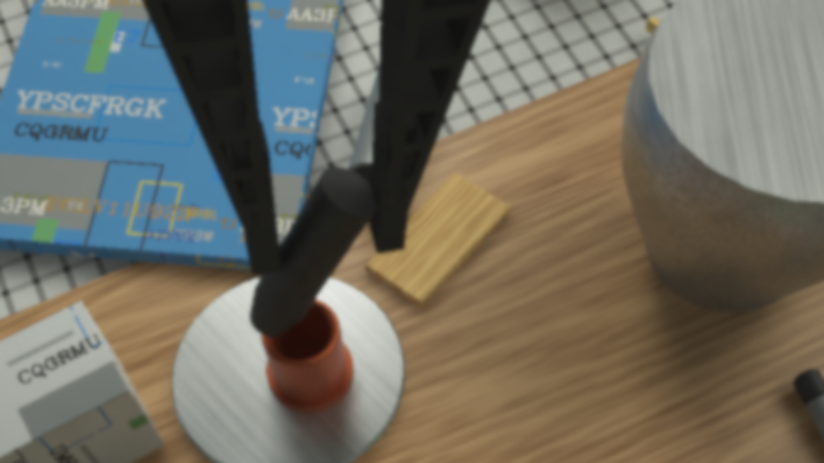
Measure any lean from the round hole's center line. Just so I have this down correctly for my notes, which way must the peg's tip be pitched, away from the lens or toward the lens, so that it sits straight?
Away

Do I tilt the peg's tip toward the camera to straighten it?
No.

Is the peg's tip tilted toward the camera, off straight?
Yes.

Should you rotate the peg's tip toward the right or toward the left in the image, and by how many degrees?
Toward the right, 33.3°

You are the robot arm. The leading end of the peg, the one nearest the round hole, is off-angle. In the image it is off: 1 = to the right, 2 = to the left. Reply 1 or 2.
2

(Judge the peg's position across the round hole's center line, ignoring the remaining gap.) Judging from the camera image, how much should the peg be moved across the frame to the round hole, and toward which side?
8.4 mm toward the right
